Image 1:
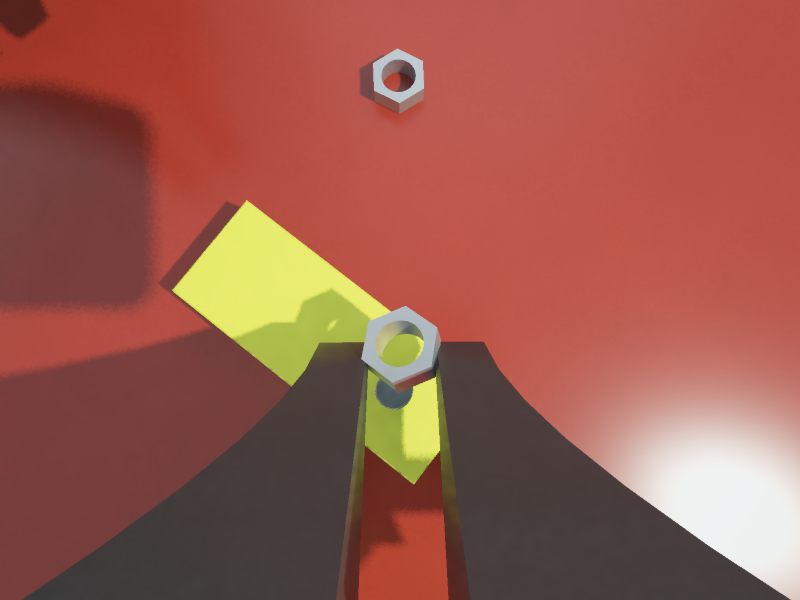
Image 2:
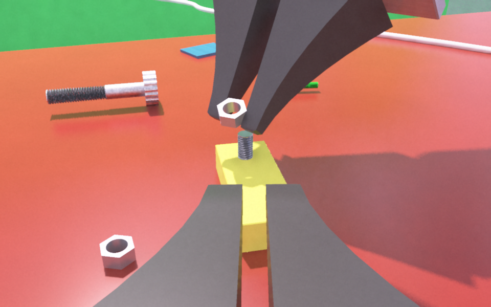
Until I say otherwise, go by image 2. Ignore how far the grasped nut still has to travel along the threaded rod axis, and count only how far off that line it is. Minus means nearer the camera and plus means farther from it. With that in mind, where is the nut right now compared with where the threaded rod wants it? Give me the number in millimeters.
-2.7 mm
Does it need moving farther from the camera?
Yes.
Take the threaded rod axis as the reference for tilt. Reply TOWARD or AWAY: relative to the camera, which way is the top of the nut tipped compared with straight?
TOWARD
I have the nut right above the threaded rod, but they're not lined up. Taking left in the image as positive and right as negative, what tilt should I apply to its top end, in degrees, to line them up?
-4°
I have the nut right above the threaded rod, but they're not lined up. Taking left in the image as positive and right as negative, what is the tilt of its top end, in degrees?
4°
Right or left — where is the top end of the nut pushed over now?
It is pushed over to the left.
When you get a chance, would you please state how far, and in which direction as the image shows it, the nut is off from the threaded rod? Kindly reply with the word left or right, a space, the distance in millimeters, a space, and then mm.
left 4.6 mm
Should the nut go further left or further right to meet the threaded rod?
right
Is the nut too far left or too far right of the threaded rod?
left
